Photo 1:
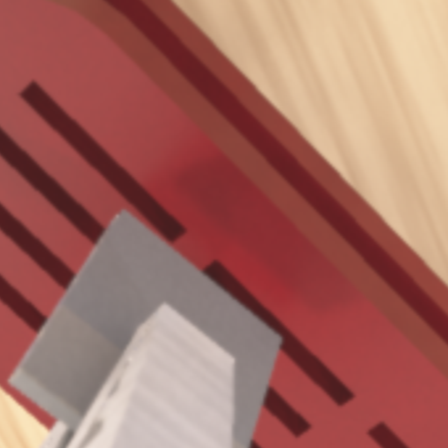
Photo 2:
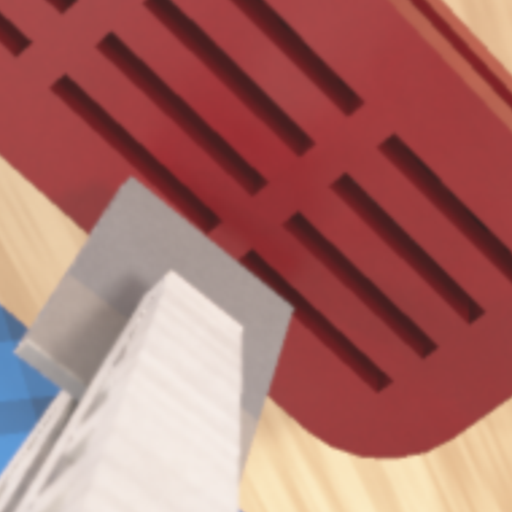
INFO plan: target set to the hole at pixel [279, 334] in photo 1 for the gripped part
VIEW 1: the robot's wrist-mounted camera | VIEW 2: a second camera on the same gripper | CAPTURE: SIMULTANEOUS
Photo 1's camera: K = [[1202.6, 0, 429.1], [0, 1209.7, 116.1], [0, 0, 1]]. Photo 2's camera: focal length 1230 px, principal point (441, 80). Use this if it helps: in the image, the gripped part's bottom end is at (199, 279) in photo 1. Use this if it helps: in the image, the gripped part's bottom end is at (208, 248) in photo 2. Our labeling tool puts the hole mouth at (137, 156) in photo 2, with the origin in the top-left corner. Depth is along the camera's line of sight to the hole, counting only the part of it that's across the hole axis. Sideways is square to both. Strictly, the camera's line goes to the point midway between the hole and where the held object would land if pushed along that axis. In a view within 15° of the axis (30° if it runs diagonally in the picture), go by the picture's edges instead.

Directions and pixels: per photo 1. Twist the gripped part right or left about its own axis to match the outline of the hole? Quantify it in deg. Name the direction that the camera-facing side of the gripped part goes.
right, 5 degrees
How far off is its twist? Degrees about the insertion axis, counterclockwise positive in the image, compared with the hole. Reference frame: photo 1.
+5
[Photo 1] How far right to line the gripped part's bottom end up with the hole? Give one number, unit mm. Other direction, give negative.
11.4
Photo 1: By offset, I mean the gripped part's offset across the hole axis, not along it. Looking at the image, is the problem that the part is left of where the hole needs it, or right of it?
It's left of it.
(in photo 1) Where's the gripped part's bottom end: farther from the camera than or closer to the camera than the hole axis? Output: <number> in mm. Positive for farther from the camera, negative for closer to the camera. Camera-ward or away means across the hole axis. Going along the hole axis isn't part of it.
-5.5
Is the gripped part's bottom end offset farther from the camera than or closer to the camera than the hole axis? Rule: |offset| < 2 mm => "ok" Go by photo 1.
closer
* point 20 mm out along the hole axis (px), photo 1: (241, 438)
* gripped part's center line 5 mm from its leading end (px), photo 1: (188, 301)
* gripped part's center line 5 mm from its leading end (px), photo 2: (198, 271)
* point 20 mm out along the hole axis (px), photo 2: (87, 242)
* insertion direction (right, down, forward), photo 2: [0.02, -0.37, 0.93]
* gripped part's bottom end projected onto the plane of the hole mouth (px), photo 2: (215, 231)
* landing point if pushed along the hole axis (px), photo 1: (207, 262)
